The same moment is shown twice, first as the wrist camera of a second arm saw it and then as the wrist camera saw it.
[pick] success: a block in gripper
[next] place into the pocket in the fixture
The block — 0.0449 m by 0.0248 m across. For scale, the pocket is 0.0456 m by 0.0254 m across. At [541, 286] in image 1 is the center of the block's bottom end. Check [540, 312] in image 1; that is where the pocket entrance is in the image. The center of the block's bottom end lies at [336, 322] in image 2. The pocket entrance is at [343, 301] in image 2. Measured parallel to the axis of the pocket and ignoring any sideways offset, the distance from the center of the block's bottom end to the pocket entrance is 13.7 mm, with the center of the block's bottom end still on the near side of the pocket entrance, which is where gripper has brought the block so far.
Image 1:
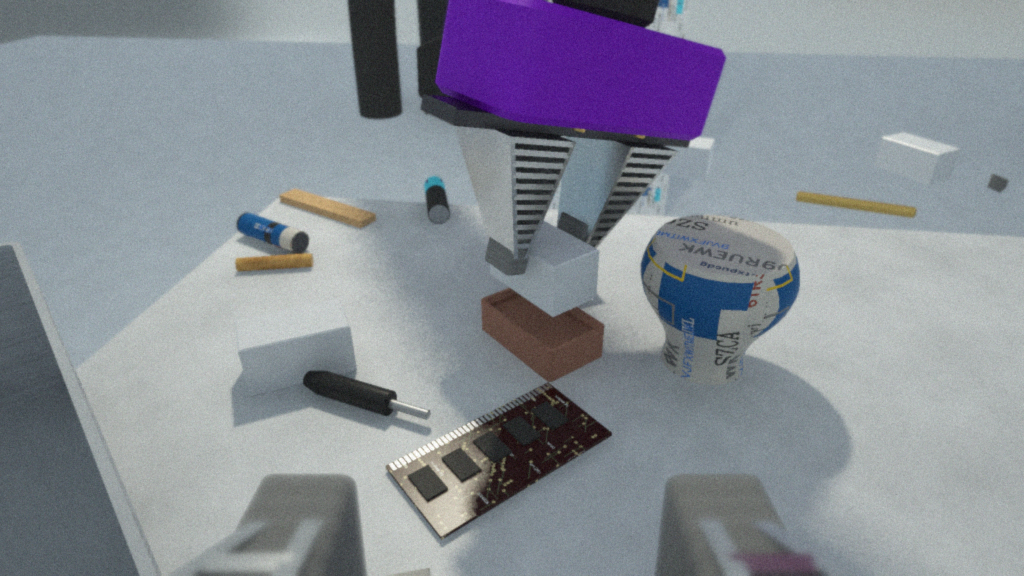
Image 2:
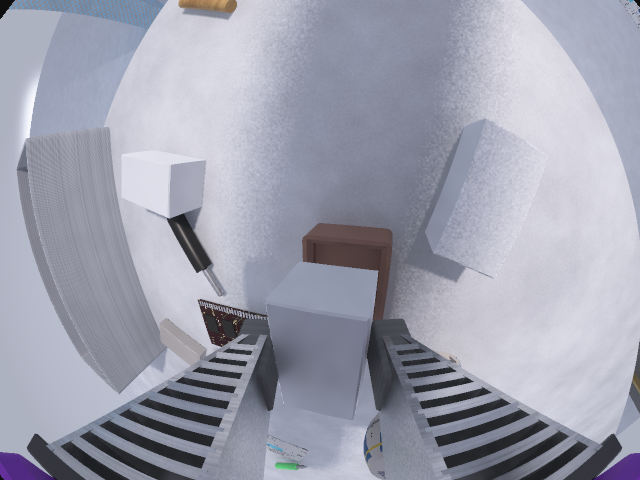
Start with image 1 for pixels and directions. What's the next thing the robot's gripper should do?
It's lined up and straight, so push it straight in.
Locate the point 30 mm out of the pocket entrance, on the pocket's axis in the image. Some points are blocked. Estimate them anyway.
[542, 254]
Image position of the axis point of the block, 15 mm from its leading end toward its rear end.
[541, 257]
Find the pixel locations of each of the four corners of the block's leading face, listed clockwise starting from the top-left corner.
[492, 275], [531, 260], [594, 298], [552, 317]
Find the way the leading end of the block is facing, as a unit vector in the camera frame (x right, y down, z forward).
[0.01, 0.86, 0.51]
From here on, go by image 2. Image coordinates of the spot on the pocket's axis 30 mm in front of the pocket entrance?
[323, 355]
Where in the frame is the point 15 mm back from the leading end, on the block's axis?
[324, 352]
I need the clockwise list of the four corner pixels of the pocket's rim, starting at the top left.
[311, 244], [381, 251], [369, 347], [313, 338]
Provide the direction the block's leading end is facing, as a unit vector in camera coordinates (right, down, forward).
[0.27, -0.35, 0.90]
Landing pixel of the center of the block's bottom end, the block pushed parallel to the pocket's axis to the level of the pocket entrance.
[343, 301]
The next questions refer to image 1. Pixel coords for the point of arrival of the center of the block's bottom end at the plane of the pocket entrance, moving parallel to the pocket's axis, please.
[541, 312]
